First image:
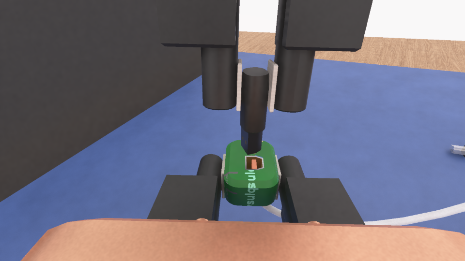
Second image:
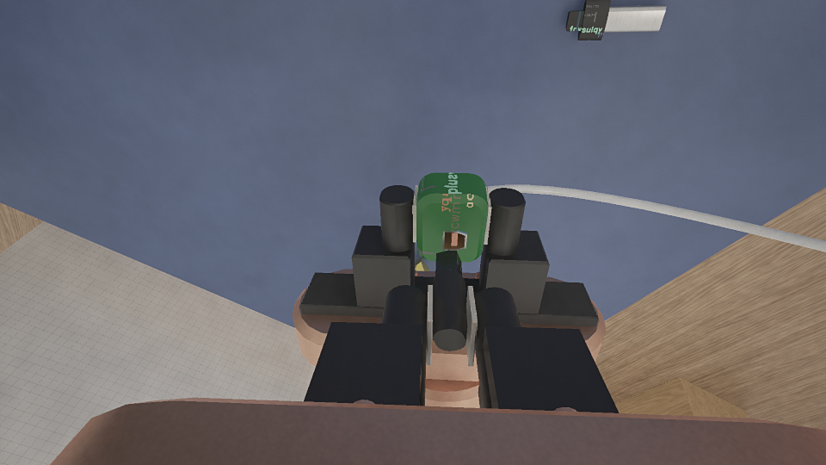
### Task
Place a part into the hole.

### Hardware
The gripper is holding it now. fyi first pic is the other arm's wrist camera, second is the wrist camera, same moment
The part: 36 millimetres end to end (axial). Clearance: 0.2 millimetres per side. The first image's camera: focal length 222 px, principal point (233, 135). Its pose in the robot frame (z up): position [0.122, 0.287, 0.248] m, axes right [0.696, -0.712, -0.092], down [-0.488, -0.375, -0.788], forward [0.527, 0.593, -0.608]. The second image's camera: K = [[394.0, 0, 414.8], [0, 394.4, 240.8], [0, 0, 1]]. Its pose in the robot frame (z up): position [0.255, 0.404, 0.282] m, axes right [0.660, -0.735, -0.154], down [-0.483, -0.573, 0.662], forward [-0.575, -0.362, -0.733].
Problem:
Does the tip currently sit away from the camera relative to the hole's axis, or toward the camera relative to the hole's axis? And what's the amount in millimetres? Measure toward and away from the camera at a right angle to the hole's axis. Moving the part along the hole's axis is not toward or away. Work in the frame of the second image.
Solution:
0.0 mm

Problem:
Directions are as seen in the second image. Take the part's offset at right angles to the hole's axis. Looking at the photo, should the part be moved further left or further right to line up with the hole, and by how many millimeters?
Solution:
Further right, 1.9 mm

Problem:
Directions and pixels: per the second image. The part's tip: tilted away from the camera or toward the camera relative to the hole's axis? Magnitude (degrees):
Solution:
Away, 3°

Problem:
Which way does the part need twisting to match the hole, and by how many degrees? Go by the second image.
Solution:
Clockwise, 22°
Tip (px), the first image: (251, 148)
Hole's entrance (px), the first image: (254, 162)
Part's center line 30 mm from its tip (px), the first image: (254, 87)
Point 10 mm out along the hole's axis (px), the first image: (255, 147)
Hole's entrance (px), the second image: (454, 241)
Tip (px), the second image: (449, 258)
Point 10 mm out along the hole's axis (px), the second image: (454, 259)
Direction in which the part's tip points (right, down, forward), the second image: [0.07, -0.62, 0.78]
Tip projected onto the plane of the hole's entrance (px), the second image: (449, 241)
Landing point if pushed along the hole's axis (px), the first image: (250, 162)
